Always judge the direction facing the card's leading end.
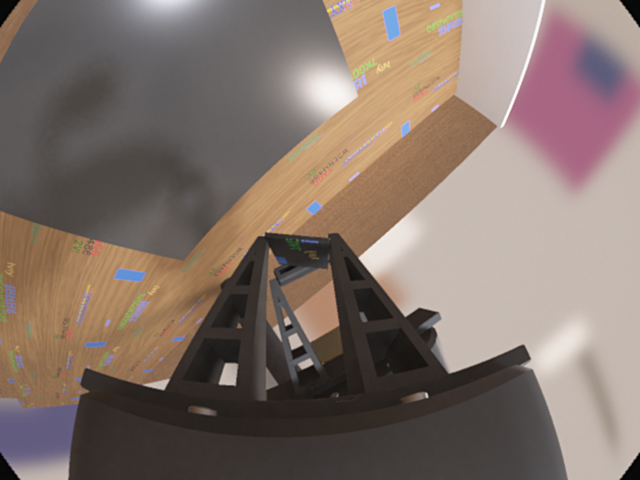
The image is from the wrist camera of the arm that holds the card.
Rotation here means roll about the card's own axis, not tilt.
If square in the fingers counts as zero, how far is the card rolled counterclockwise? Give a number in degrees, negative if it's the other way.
10
